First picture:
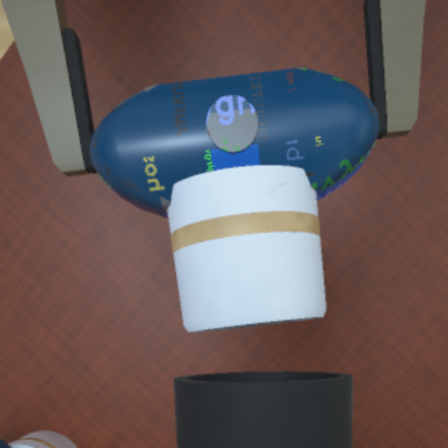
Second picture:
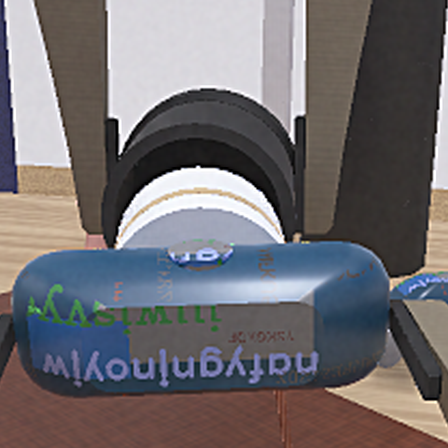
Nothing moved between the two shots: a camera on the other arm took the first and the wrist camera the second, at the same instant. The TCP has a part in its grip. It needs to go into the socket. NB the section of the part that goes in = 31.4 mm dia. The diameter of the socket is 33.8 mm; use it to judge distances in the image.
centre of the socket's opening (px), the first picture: (263, 376)
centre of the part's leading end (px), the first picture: (255, 325)
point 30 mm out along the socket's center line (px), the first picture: (260, 232)
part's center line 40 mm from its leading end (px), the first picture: (233, 125)
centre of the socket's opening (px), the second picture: (197, 221)
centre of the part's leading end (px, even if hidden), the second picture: (200, 246)
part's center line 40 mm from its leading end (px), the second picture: (202, 329)
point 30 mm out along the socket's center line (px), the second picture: (182, 271)
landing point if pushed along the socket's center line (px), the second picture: (204, 229)
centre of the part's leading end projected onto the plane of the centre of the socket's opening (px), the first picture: (257, 376)

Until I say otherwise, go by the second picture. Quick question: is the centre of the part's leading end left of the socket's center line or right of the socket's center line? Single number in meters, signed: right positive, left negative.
+0.0018

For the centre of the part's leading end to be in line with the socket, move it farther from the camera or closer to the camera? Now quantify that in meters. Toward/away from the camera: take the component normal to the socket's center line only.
closer, 0.0011 m

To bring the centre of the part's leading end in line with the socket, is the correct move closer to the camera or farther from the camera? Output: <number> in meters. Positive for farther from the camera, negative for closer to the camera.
-0.0011

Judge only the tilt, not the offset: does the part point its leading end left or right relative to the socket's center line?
left

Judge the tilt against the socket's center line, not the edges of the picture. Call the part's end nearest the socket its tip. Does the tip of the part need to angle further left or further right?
Further right

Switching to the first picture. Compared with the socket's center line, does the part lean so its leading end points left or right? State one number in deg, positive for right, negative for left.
+5
